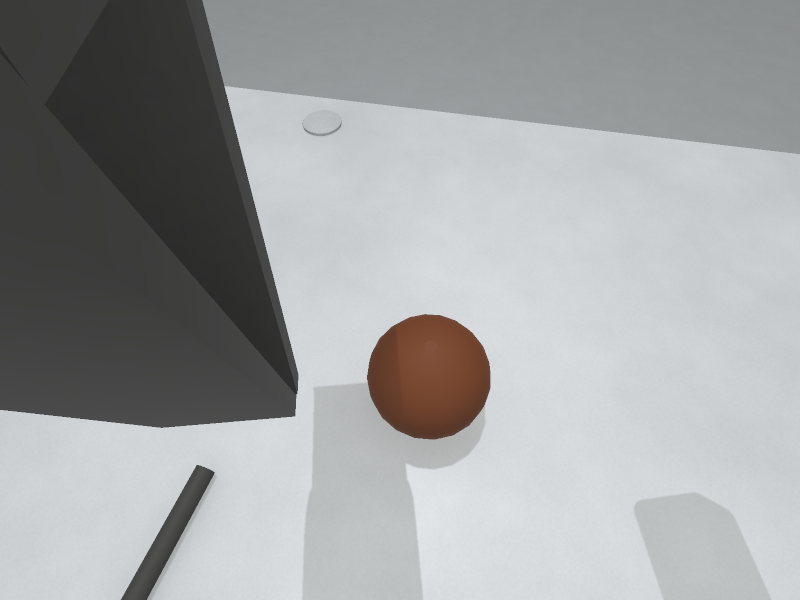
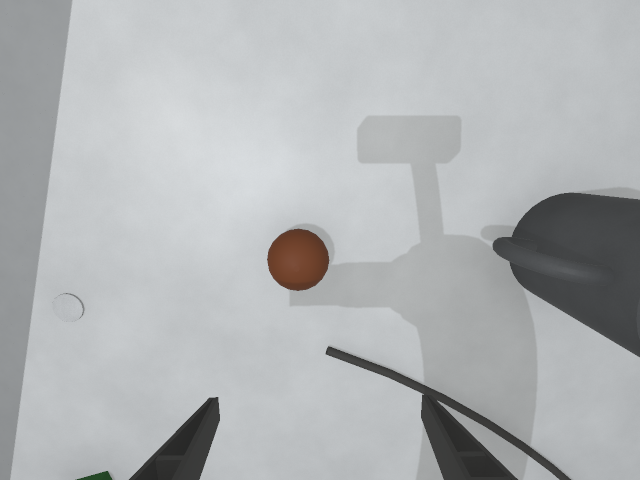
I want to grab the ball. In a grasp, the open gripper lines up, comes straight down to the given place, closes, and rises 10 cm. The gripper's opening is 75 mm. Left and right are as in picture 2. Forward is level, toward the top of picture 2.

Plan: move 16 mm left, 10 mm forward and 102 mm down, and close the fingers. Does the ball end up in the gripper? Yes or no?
No

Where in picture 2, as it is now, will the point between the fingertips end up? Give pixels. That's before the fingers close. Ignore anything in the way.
[295, 286]

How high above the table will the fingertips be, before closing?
32 mm

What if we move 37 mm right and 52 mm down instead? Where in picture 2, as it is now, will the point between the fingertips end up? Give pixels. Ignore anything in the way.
[390, 337]

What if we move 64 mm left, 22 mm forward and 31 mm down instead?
[176, 317]

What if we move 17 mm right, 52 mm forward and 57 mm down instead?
[353, 237]

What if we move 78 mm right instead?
[528, 405]

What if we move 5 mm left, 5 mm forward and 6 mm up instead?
[305, 406]

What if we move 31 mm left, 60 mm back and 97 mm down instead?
[274, 384]
